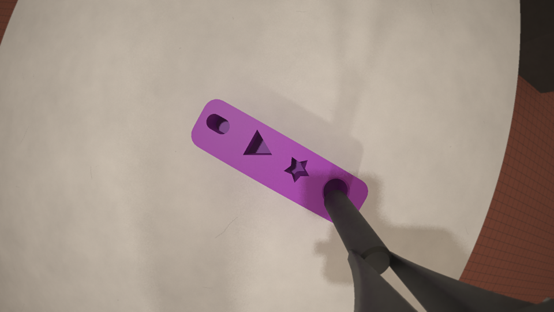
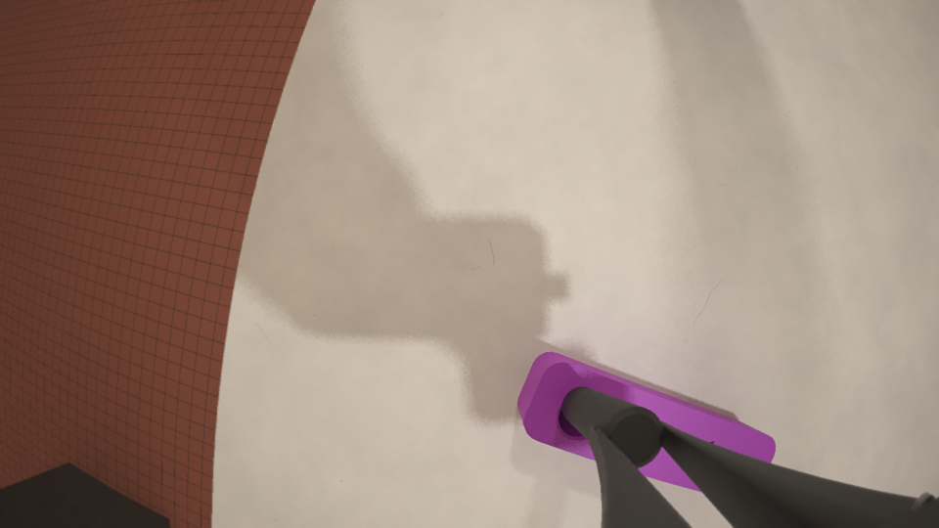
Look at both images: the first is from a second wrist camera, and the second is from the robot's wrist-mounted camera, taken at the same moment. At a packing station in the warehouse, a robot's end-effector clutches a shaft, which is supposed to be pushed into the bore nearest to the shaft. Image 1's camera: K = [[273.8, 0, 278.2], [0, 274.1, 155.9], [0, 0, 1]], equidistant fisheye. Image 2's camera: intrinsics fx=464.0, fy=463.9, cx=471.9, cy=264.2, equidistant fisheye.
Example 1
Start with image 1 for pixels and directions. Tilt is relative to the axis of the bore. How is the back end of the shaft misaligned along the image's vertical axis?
Tilted down

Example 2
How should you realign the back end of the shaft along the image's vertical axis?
Tilt it up

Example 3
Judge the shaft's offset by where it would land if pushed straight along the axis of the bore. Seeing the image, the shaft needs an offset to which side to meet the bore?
The right

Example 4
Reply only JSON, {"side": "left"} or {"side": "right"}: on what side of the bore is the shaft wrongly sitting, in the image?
{"side": "left"}

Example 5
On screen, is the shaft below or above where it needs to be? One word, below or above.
below

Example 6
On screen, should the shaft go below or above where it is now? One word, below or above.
above
